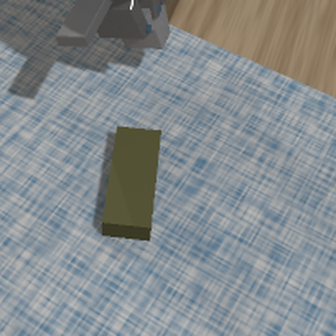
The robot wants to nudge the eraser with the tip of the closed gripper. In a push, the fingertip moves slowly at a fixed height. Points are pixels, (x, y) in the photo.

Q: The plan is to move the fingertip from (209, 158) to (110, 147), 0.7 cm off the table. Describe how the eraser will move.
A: It slides, and turns counterclockwise by about 60° (seen from above).
